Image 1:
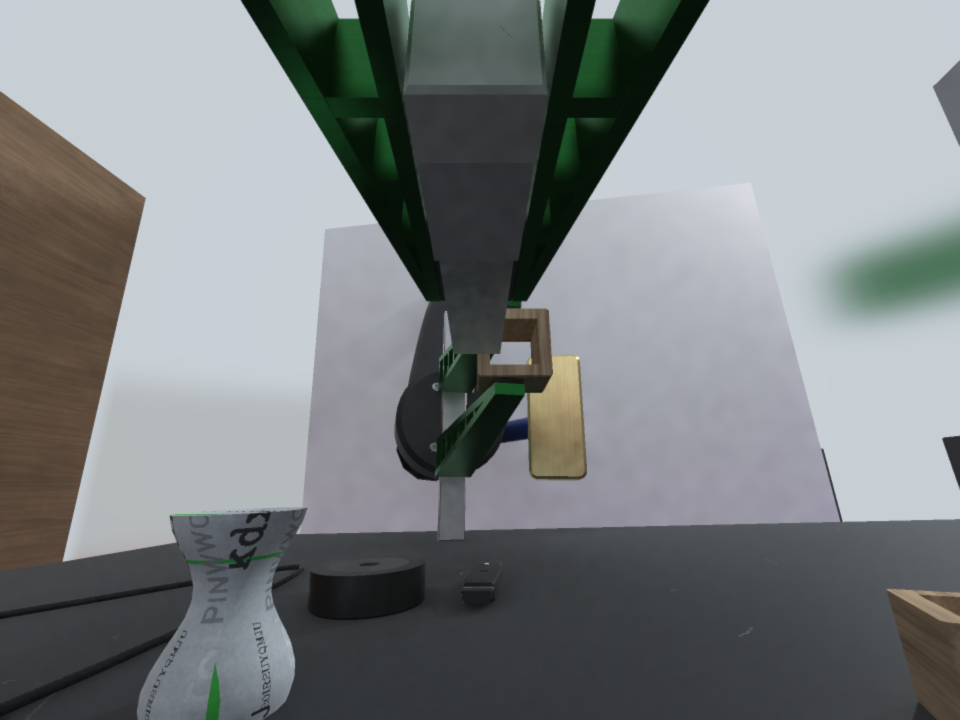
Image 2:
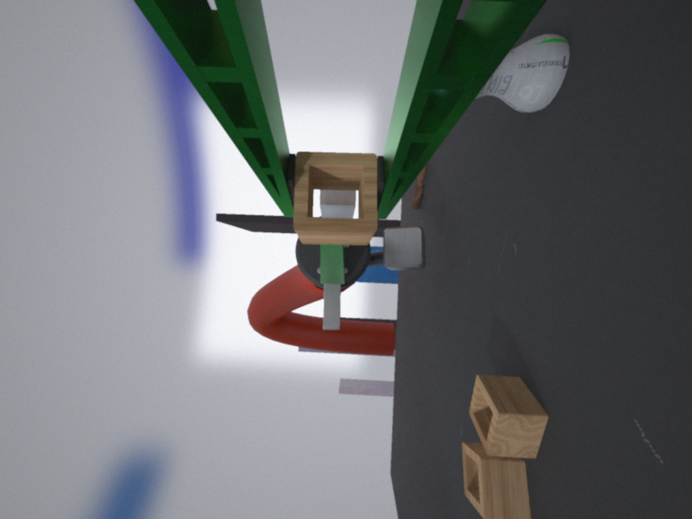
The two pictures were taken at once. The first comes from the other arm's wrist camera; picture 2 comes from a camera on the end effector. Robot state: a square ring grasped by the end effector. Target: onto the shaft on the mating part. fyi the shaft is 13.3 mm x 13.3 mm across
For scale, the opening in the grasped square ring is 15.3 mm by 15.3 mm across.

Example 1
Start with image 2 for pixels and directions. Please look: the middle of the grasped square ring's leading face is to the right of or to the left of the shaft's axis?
Left
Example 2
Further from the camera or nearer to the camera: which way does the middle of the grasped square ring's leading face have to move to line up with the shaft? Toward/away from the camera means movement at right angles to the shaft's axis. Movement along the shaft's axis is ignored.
Further
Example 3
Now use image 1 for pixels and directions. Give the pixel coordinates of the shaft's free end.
[476, 332]
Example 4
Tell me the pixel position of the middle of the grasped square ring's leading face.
[514, 341]
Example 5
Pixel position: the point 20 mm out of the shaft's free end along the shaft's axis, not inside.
[476, 356]
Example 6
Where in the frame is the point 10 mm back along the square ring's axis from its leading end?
[511, 352]
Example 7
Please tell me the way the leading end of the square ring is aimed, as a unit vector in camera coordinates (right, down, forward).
[0.00, -0.34, -0.94]
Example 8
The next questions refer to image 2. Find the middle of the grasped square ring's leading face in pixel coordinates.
[335, 211]
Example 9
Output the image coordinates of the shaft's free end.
[338, 187]
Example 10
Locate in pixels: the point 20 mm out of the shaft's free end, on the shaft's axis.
[338, 163]
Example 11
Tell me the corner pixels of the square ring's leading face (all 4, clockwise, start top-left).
[303, 178], [369, 180], [369, 245], [301, 244]
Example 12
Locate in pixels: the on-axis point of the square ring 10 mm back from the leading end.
[335, 202]
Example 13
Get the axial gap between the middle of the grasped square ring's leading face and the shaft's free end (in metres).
0.0079
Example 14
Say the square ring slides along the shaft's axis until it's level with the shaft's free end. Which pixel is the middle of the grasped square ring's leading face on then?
[335, 218]
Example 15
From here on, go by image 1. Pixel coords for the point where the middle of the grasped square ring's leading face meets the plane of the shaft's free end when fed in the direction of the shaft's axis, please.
[516, 330]
